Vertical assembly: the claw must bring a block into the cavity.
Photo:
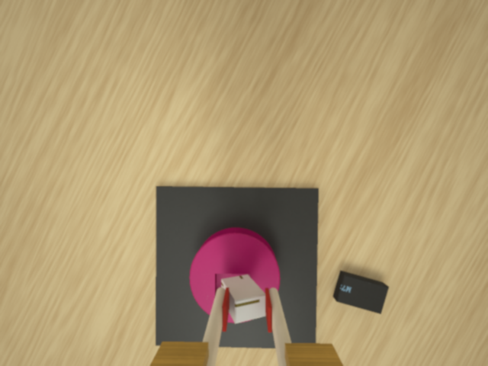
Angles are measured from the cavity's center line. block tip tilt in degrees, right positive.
-22
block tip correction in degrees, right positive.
22
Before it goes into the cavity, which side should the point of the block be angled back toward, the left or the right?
It should be angled back toward the right.
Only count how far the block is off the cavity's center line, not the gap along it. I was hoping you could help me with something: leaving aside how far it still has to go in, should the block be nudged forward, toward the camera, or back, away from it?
back
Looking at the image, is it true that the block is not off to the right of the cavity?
No
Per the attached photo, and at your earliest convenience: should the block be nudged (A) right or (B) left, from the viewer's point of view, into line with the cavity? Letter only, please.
B
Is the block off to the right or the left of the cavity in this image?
The right
